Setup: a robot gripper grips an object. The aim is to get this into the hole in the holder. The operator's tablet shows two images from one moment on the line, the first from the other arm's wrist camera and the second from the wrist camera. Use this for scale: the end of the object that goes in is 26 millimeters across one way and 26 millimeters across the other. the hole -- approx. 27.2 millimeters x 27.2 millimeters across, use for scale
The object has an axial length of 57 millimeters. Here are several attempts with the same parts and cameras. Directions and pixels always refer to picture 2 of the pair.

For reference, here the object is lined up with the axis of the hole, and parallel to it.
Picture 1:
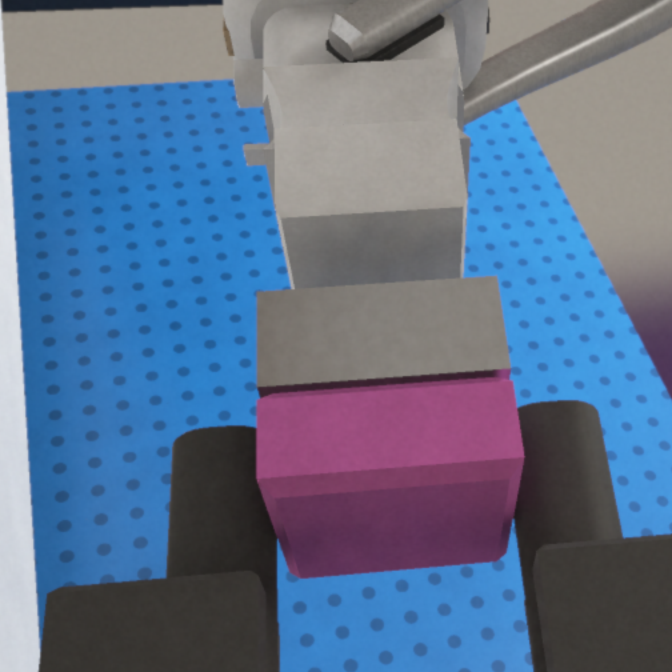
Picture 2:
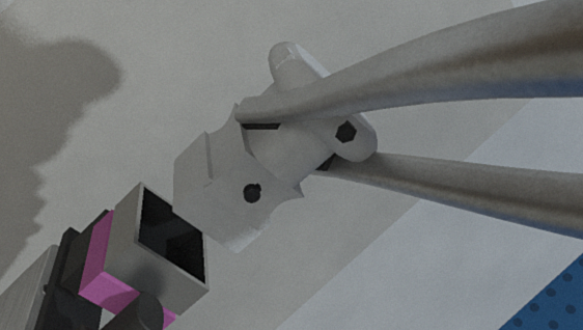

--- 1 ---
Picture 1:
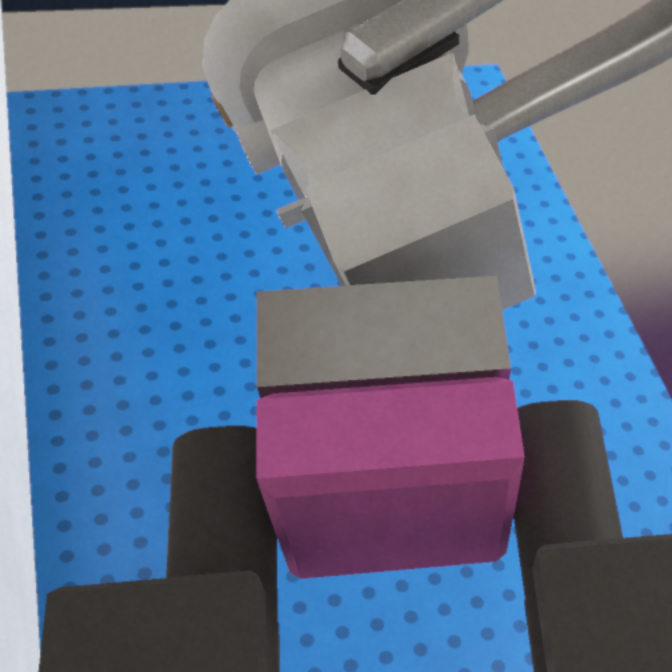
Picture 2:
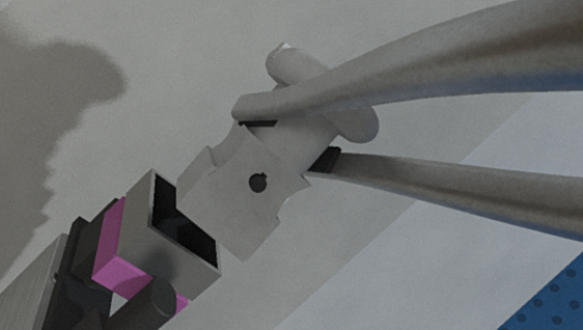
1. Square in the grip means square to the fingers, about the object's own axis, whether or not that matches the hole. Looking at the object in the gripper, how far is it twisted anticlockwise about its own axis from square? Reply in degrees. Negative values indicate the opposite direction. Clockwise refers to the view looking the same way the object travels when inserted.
-12
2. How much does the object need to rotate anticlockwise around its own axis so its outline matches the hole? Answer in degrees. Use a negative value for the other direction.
13
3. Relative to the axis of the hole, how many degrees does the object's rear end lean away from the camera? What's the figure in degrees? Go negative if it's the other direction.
13
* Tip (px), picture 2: [207, 219]
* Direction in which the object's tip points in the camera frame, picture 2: [-0.66, 0.75, 0.00]
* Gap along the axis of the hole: 10 mm

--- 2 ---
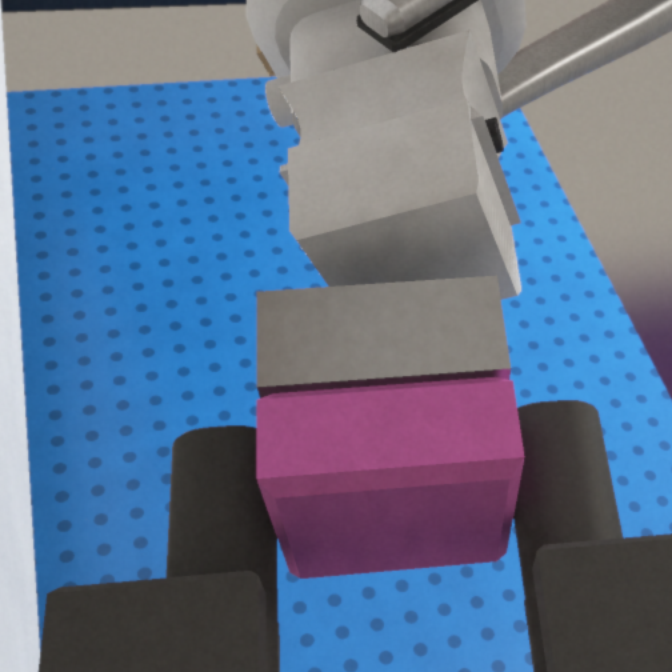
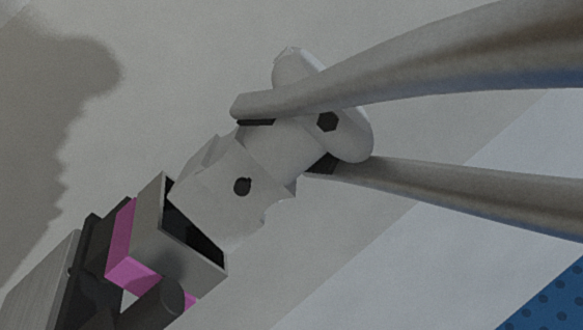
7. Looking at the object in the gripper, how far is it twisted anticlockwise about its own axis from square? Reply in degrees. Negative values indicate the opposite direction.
-17
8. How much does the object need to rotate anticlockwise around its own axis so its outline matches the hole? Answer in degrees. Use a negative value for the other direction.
17
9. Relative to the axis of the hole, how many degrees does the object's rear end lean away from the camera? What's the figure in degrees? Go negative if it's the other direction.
0
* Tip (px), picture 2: [204, 206]
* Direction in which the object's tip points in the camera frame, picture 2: [-0.69, 0.67, 0.28]
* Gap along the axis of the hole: 10 mm

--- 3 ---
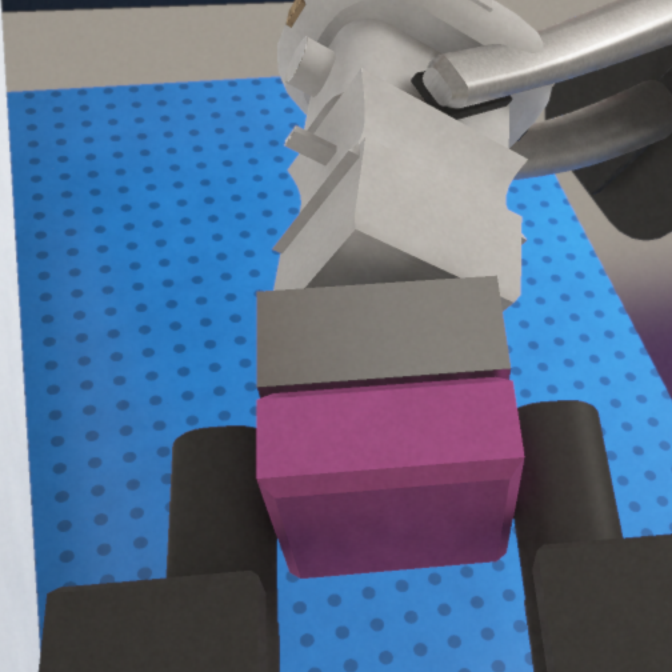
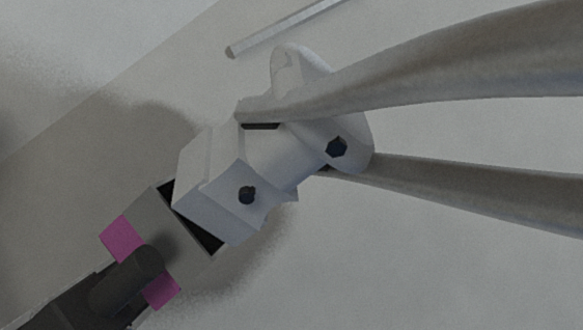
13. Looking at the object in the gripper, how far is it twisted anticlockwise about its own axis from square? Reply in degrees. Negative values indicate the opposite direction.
0
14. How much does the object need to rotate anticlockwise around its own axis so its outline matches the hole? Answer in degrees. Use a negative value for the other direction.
-32
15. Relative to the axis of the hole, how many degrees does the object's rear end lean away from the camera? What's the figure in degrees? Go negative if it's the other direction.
-9
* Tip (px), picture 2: [204, 199]
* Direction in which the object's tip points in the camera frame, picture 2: [-0.68, 0.63, 0.39]
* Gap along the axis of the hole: 5 mm
